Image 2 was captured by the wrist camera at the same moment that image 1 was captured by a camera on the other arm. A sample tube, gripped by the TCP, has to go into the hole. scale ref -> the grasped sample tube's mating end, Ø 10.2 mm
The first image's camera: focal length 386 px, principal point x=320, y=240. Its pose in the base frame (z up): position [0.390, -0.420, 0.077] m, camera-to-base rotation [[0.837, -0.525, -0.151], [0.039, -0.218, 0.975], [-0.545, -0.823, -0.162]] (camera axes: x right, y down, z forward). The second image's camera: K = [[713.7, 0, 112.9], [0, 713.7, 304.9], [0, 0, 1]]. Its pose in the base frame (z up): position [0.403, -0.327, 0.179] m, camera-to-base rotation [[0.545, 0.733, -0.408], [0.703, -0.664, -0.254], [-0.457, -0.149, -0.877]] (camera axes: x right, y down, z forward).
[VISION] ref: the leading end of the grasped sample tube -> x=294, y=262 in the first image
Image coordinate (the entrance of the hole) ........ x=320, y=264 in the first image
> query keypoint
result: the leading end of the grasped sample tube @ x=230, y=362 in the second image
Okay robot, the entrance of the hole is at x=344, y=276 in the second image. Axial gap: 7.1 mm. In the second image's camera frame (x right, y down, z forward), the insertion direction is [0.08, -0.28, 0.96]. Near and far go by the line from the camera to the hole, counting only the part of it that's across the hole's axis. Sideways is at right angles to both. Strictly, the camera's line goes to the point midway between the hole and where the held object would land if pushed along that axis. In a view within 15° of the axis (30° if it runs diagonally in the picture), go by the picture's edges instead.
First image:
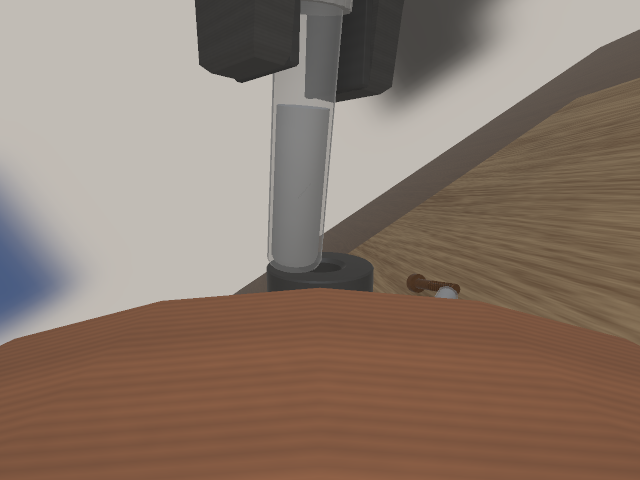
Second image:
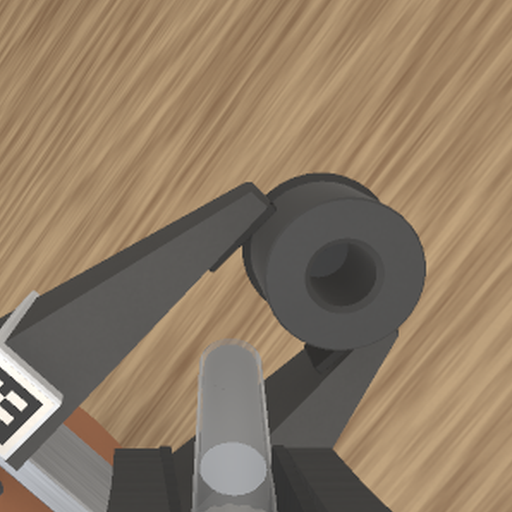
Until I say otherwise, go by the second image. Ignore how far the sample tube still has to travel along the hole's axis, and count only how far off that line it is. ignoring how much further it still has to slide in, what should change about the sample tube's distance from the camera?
make it closer

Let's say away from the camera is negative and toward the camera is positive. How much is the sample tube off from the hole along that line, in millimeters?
-3 mm

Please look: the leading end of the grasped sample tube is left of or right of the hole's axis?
Left

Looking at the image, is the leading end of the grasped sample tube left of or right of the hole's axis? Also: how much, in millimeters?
23 mm left

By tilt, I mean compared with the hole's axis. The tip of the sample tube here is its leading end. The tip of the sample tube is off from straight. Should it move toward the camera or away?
away

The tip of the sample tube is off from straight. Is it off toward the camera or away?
toward

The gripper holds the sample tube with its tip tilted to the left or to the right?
The tip is tilted to the right.
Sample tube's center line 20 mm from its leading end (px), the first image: x=300, y=155
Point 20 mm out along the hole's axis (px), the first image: x=320, y=184
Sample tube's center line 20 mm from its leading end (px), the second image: x=232, y=433
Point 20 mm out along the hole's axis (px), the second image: x=376, y=310
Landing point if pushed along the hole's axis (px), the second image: x=227, y=348
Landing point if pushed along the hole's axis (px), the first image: x=294, y=297
